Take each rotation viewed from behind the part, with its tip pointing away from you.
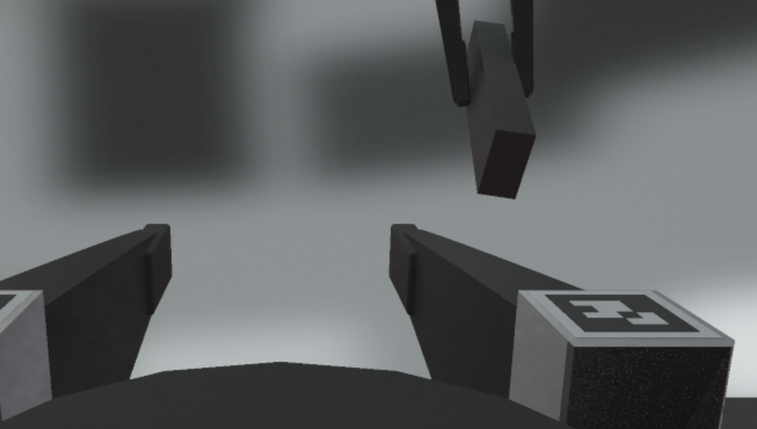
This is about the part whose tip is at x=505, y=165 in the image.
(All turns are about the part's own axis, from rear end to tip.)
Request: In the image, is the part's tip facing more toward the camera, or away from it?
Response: Toward
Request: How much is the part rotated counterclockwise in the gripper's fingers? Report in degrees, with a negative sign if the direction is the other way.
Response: 19
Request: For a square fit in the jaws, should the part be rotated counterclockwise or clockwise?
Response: Clockwise
